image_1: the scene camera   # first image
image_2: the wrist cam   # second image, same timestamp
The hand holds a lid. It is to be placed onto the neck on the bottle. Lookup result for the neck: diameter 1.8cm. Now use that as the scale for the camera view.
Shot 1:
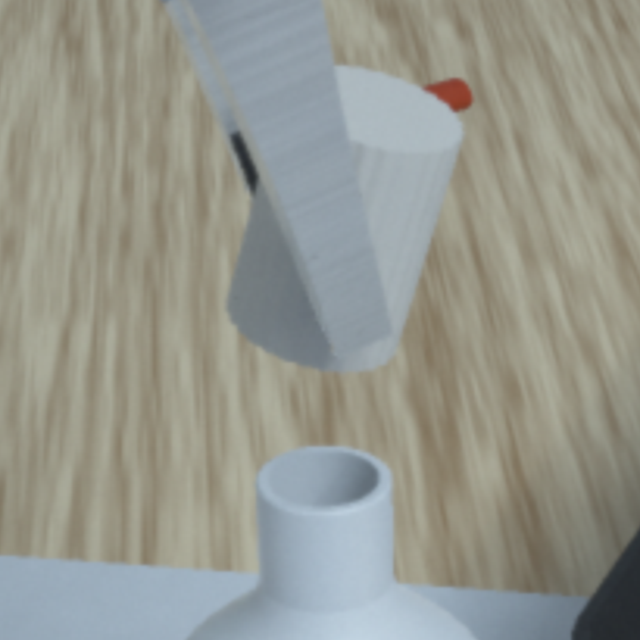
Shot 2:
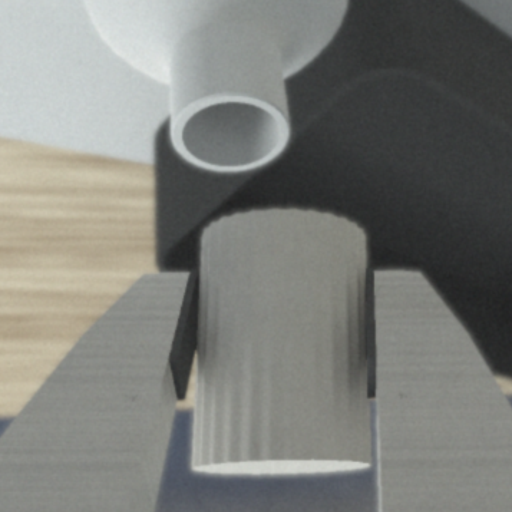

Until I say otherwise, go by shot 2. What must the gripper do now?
Tilt the lid's back end 6 degrees right and 15 degrees towards the camera, pivoting on its leading end. Shift the lid 6.1 mm left and 0.5 mm towards the camera. Then push it straight on.
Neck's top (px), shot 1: (323, 478)
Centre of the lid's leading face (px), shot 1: (311, 324)
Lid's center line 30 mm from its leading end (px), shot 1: (372, 115)
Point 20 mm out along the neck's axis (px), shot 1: (320, 341)
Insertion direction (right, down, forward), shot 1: [0.01, 0.84, 0.54]
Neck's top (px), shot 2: (231, 135)
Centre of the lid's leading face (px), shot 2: (284, 238)
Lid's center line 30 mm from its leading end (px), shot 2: (282, 459)
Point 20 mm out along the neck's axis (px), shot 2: (240, 244)
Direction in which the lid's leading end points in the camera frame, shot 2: [-0.03, -0.94, 0.35]
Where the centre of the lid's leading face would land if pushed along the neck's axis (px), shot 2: (272, 134)
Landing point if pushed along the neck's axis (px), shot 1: (315, 455)
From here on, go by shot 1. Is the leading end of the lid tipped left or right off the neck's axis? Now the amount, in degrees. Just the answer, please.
Left, 16 degrees
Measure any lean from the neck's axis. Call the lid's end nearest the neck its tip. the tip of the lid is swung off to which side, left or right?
left
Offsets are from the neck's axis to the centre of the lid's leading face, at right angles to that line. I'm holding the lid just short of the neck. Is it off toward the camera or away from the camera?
It's off away from the camera.
